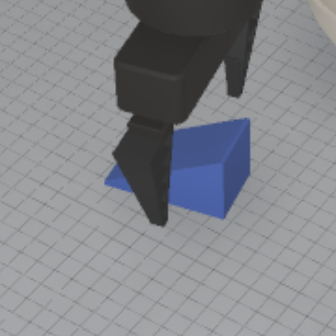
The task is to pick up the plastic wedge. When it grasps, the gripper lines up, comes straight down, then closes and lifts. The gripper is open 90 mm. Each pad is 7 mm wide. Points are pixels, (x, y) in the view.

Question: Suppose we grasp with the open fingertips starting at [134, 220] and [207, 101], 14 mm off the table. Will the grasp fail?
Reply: No
